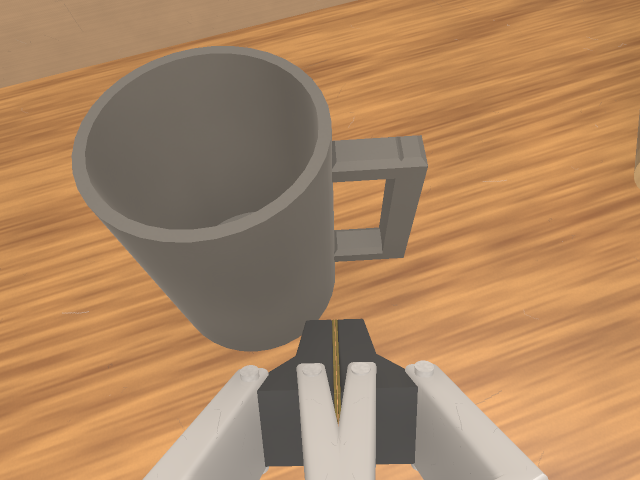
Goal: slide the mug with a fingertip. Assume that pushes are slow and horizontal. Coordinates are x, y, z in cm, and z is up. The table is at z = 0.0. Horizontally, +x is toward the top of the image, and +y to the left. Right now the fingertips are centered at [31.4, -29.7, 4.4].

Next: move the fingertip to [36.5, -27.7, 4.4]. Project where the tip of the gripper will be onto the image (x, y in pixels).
[280, 216]

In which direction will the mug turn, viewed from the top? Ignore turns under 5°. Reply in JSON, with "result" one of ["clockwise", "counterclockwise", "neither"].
{"result": "counterclockwise"}

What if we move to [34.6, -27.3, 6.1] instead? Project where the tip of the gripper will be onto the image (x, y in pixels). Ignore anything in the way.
[256, 236]
